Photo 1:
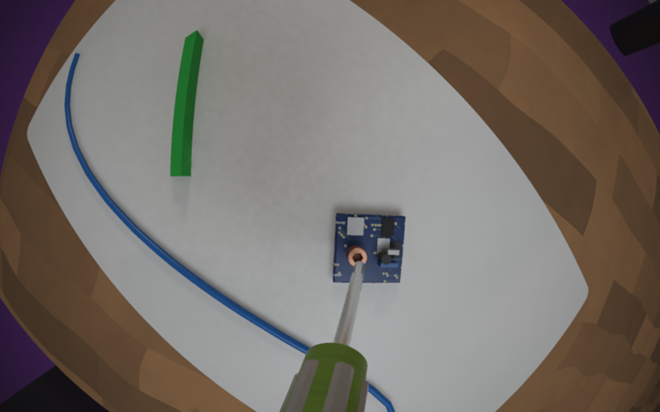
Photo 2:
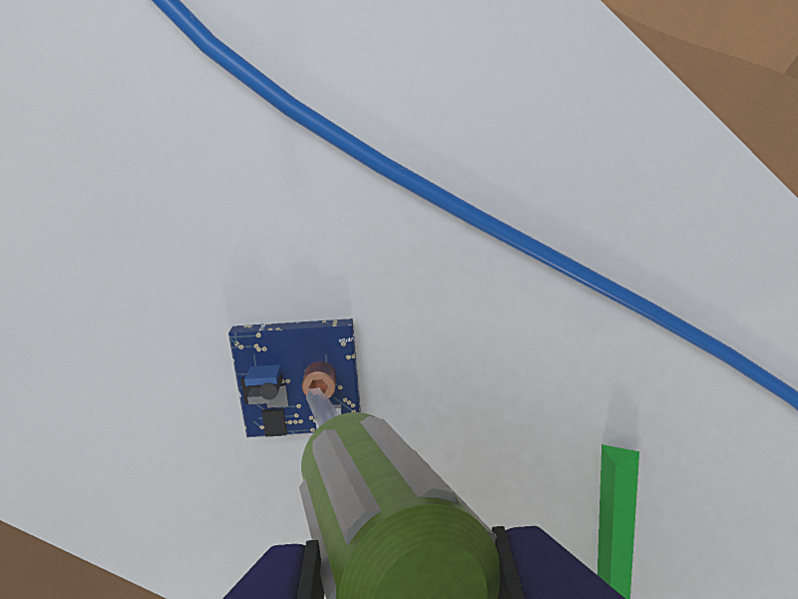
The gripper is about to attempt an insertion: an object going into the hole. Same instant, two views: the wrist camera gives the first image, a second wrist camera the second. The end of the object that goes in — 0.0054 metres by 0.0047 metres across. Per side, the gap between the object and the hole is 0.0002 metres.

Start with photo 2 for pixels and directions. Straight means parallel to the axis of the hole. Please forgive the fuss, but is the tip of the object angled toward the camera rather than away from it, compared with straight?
No
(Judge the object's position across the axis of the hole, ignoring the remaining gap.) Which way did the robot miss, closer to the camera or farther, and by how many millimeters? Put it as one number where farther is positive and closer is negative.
-1.7 mm
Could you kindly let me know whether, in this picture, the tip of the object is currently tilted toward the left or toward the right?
The tip is tilted toward the left.
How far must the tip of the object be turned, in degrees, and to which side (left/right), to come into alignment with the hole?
9 degrees, right
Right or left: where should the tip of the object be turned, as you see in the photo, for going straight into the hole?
right
